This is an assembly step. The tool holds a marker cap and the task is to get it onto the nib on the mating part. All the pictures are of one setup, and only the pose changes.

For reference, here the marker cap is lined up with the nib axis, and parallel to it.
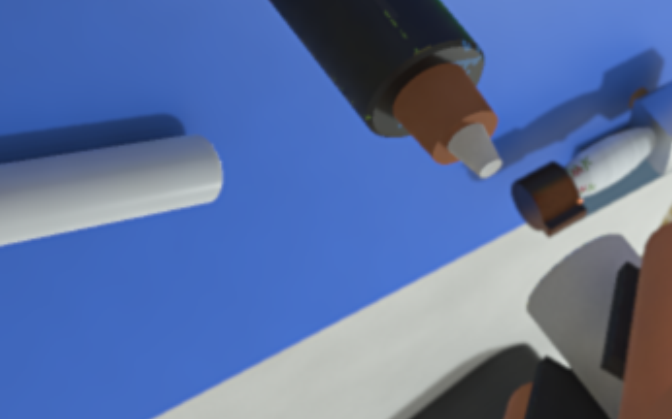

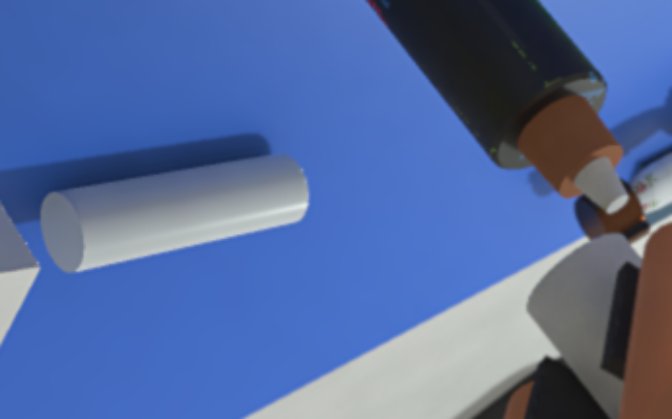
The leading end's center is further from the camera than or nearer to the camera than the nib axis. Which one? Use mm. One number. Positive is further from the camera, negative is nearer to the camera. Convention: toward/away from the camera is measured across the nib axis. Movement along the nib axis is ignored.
+0.9
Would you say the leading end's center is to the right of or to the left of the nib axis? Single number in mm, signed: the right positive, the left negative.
-9.0
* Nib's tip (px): (617, 204)

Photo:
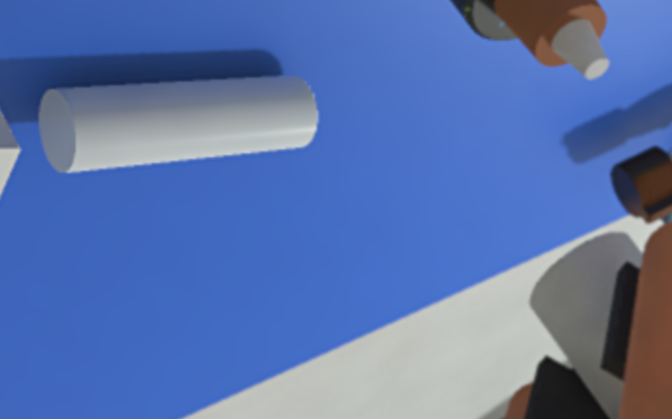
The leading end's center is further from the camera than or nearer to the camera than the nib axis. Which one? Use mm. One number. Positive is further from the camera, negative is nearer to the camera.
+16.4
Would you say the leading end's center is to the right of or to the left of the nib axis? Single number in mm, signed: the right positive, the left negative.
-15.4
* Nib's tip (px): (597, 69)

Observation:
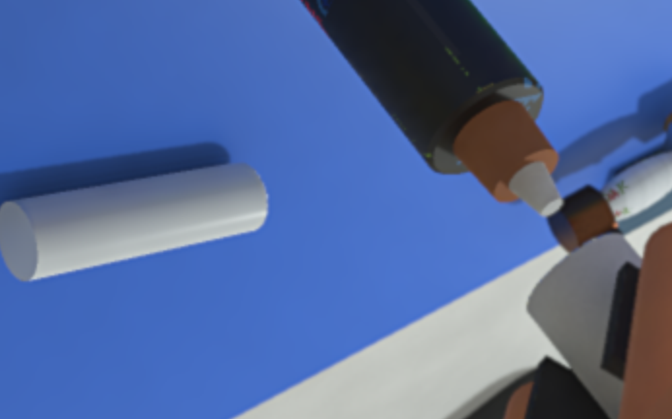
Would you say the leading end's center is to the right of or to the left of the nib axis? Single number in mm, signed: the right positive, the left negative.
-2.7
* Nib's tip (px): (552, 207)

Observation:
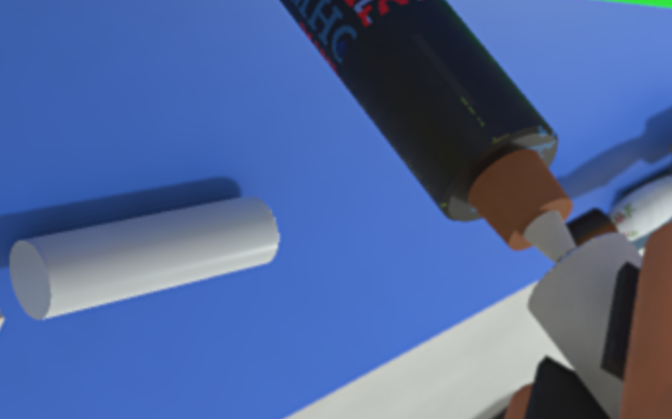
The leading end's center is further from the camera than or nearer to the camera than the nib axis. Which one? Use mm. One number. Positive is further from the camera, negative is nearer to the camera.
-2.4
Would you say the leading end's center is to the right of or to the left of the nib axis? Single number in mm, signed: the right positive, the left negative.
-0.2
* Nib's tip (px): (566, 256)

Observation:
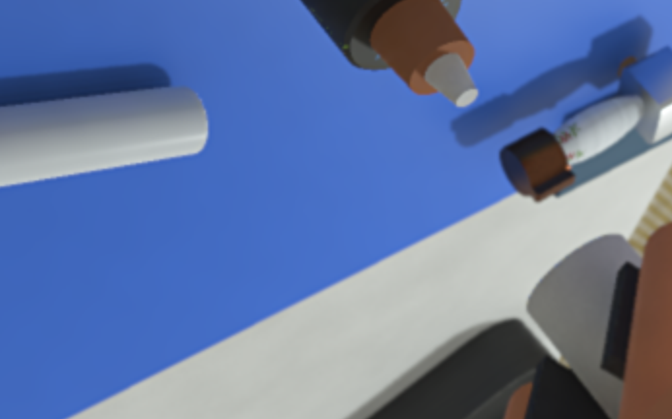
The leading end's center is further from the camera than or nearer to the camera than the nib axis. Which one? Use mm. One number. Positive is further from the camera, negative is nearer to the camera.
+1.4
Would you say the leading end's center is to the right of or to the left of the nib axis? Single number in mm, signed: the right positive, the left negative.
-3.2
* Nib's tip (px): (467, 98)

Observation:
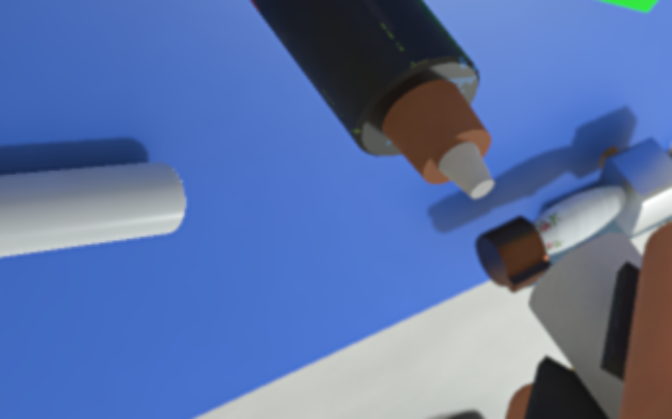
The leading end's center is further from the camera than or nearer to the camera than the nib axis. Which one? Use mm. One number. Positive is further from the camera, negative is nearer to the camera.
+5.0
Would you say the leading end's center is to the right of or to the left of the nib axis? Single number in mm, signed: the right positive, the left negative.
+2.9
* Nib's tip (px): (482, 189)

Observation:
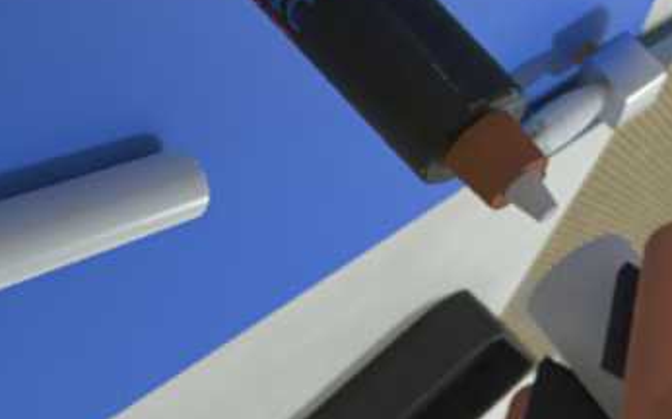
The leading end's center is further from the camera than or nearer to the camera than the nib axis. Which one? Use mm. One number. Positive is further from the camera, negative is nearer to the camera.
-4.7
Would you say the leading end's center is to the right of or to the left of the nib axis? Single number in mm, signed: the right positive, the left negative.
-2.6
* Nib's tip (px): (549, 214)
